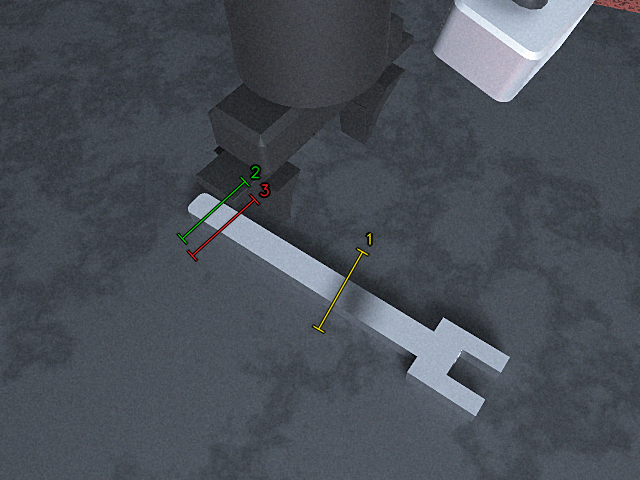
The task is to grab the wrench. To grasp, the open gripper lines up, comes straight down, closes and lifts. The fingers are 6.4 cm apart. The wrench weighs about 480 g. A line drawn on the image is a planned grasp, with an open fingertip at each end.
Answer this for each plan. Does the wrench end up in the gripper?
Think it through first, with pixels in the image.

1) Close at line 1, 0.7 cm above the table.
Open fingertips: [318, 329] and [362, 251]
Way in: clear.
The fingers overlap it by 0.4 cm from their tips.
Width at the pads: 2.2 cm
Once gripped, the pads press on it about 5° from head-on.
Weight: about 480 g
Center of mass: [342, 296], 0.3 cm horizontally from the middle of where it's gripped
The pads can hold that.
Answer: Yes
